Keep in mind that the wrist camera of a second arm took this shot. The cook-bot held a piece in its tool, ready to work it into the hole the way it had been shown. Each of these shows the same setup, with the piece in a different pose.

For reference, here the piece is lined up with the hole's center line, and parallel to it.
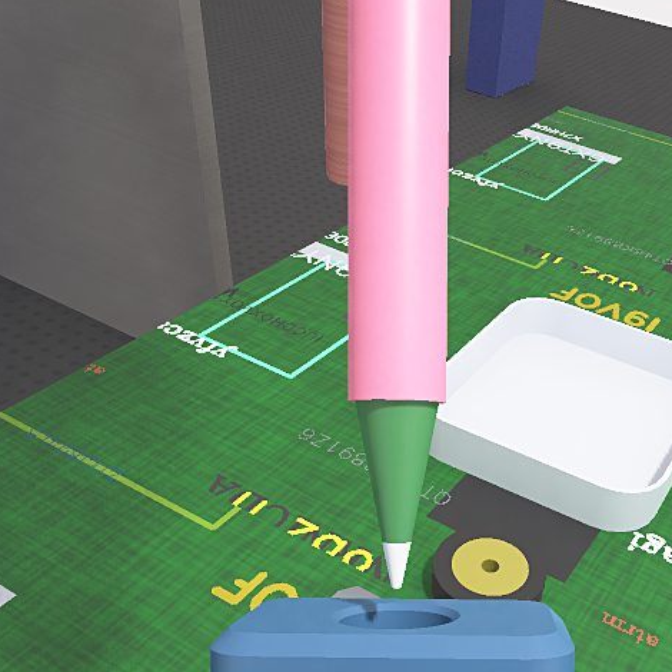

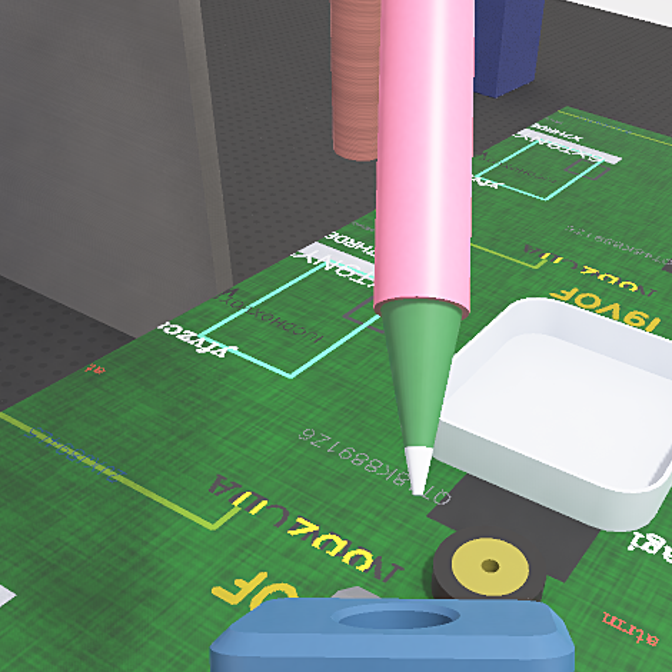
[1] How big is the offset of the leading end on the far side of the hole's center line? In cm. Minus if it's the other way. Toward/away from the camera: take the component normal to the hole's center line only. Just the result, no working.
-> -0.1

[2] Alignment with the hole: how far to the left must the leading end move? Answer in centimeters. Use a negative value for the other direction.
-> +0.2
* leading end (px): [417, 494]
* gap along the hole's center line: 1.3 cm

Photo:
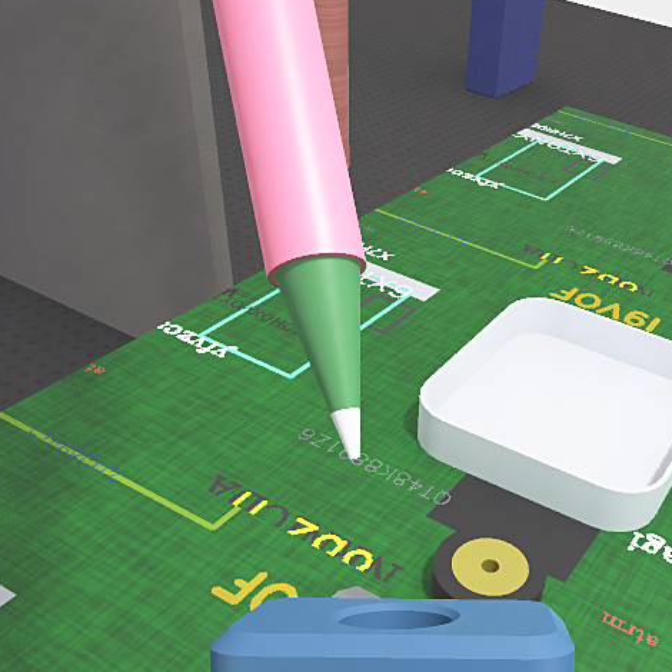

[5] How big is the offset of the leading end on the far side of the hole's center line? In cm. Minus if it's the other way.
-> -0.2

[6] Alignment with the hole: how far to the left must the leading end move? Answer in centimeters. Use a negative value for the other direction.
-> -0.4
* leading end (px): [354, 458]
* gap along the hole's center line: 1.6 cm

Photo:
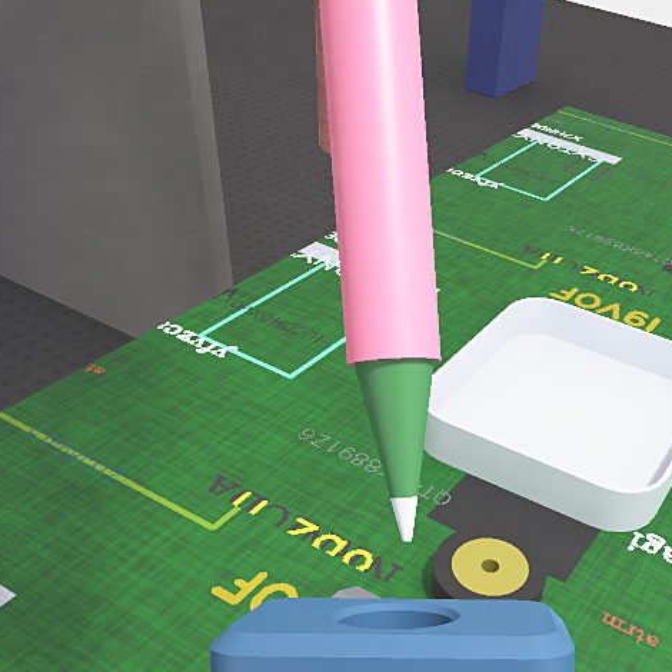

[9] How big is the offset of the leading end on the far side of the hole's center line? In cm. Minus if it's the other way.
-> +0.4

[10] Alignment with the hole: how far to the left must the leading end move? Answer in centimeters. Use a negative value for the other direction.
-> +0.1
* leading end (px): [407, 540]
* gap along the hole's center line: 0.7 cm

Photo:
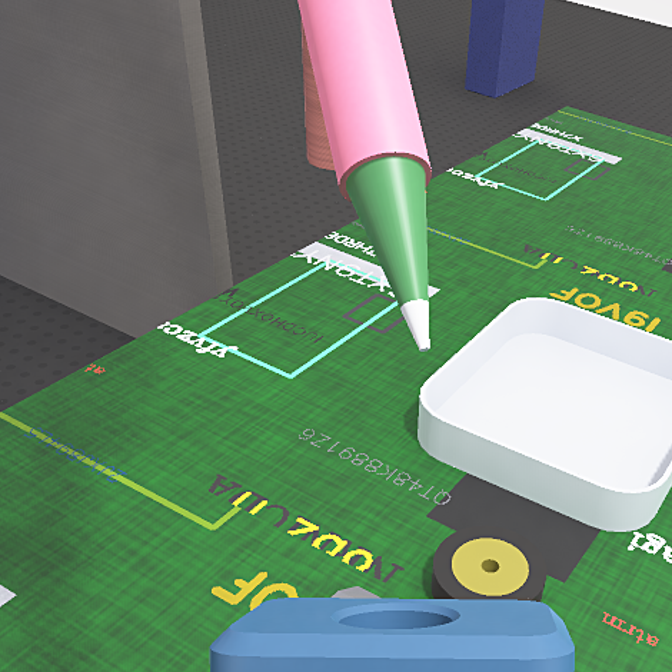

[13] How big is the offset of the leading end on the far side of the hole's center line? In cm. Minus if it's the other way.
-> 0.0

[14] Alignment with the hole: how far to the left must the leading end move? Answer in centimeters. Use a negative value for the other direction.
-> +0.3
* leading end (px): [424, 349]
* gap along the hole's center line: 2.8 cm

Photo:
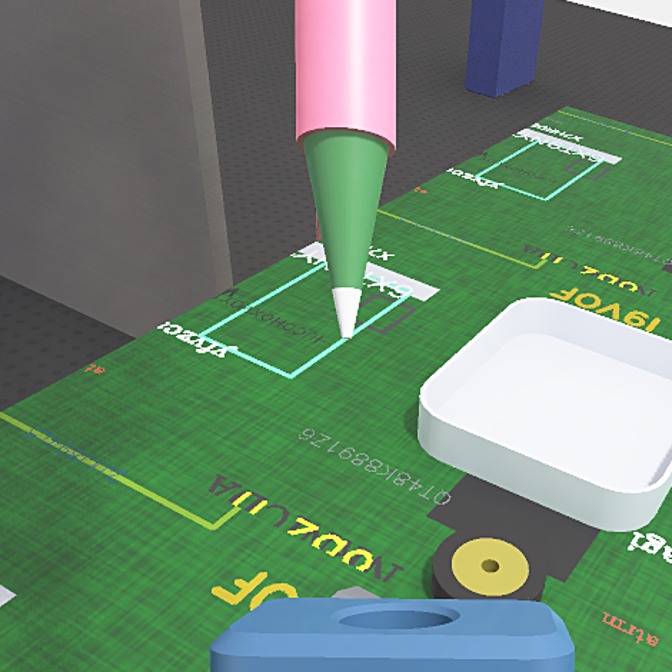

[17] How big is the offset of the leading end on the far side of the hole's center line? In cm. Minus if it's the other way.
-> +0.2

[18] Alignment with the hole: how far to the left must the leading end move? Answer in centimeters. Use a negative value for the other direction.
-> -0.5
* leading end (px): [346, 338]
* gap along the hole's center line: 2.9 cm

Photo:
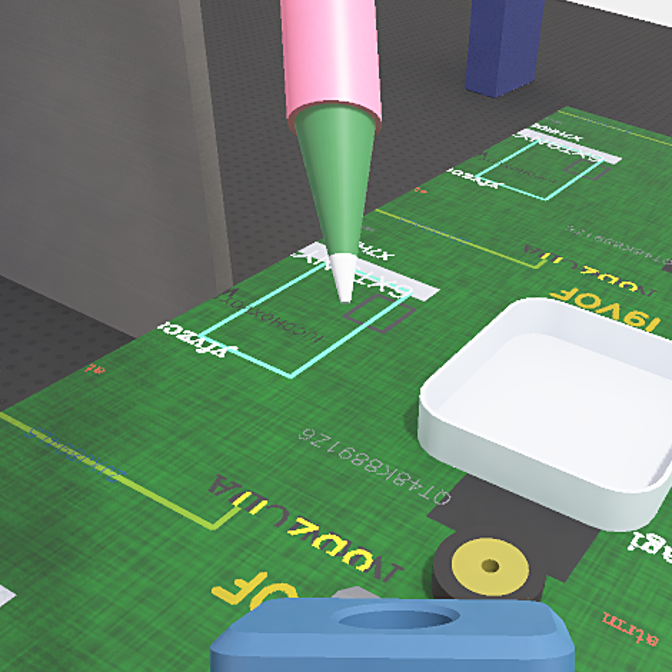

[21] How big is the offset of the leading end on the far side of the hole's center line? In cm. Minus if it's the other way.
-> +0.5

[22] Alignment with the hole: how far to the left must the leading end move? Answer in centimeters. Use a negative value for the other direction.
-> -0.5
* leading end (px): [345, 302]
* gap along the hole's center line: 3.3 cm

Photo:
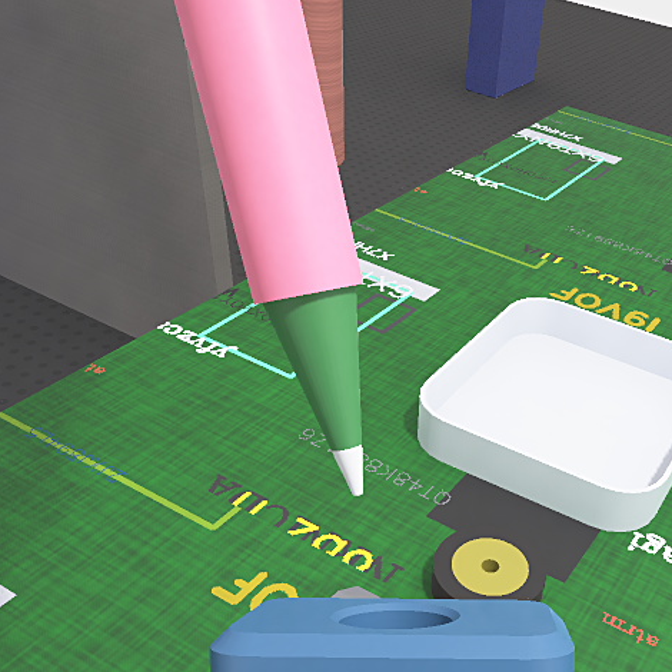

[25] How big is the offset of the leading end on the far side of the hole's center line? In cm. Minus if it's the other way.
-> -0.4

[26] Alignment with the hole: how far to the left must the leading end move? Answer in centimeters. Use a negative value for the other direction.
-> -0.4
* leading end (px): [358, 494]
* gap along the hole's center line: 1.3 cm
